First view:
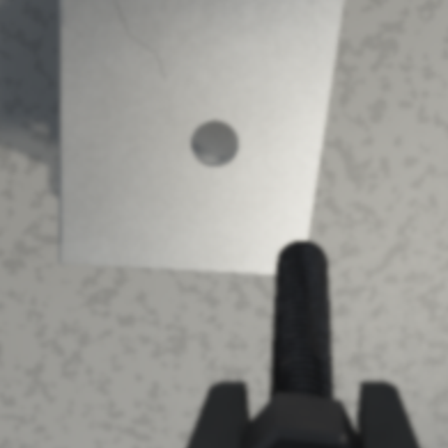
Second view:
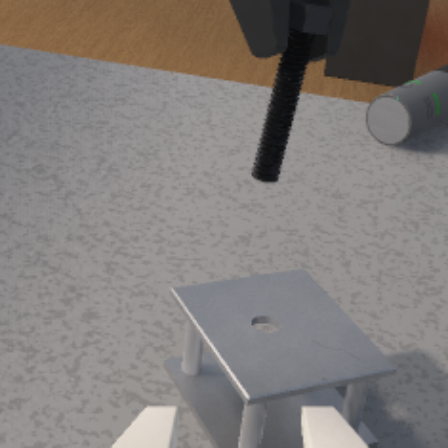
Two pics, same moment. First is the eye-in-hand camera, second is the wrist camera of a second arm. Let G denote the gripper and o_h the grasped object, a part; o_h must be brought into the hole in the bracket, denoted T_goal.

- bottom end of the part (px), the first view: [302, 261]
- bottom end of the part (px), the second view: [264, 178]
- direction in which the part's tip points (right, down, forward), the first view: [0.00, -0.57, 0.82]
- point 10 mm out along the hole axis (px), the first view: [220, 170]
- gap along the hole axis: 39.3 mm

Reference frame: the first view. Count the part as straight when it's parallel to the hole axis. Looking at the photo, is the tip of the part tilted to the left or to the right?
To the right.
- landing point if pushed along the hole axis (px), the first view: [262, 139]
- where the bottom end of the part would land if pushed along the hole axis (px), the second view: [242, 331]

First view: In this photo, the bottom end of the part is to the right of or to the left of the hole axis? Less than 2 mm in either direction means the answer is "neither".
right

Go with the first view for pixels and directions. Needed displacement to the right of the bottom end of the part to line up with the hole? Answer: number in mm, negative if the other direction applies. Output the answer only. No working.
-6.8
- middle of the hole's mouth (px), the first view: [214, 144]
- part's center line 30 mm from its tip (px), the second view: [300, 35]
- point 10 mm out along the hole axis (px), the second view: [271, 288]
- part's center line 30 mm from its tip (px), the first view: [301, 427]
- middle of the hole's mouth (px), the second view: [266, 324]
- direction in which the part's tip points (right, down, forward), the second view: [-0.22, 0.87, 0.44]

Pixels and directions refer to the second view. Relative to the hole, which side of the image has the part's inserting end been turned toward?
Left

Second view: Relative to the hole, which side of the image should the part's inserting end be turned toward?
Right
